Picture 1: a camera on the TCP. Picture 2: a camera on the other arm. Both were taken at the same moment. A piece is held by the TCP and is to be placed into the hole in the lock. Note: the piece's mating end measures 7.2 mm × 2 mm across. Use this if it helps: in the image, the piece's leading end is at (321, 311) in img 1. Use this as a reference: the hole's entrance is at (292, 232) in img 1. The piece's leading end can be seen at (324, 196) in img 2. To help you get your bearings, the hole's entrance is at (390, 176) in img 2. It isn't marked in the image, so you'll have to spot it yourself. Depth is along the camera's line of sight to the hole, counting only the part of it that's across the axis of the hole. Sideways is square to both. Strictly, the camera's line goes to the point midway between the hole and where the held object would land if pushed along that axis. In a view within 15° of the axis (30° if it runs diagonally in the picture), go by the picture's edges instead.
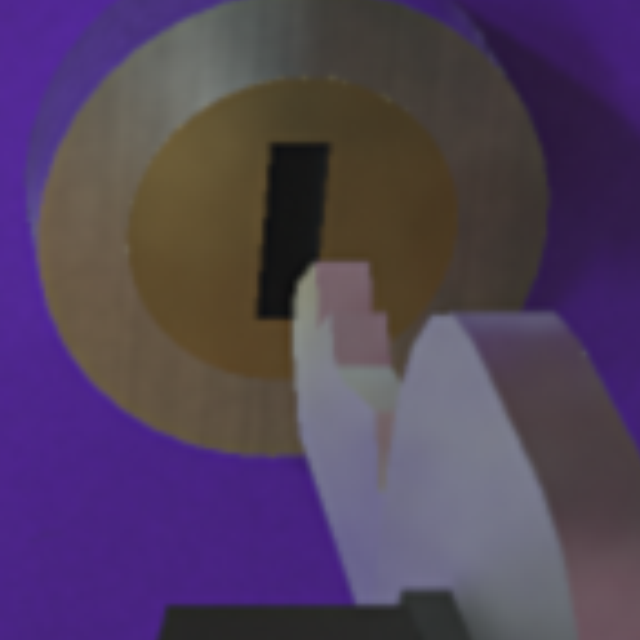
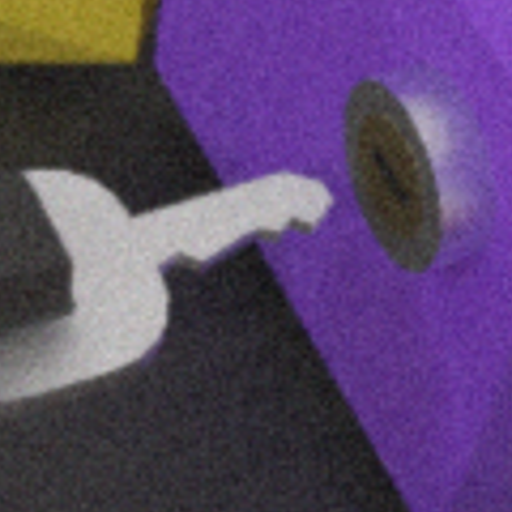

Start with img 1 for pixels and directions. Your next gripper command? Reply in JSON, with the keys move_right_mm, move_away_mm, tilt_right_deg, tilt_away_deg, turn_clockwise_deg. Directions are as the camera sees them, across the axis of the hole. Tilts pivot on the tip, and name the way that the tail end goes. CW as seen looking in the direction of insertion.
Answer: {"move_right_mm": 0.0, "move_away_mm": 0.0, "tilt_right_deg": 0, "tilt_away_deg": 0, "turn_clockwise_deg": 0}
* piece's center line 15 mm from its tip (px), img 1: (393, 504)
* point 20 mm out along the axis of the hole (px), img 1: (381, 470)
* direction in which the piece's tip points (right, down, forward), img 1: [-0.01, -0.47, 0.88]
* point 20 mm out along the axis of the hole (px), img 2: (210, 231)
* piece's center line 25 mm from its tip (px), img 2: (95, 267)
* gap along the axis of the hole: 7.4 mm
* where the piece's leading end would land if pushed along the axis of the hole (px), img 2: (390, 176)
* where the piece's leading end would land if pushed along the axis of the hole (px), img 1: (291, 231)
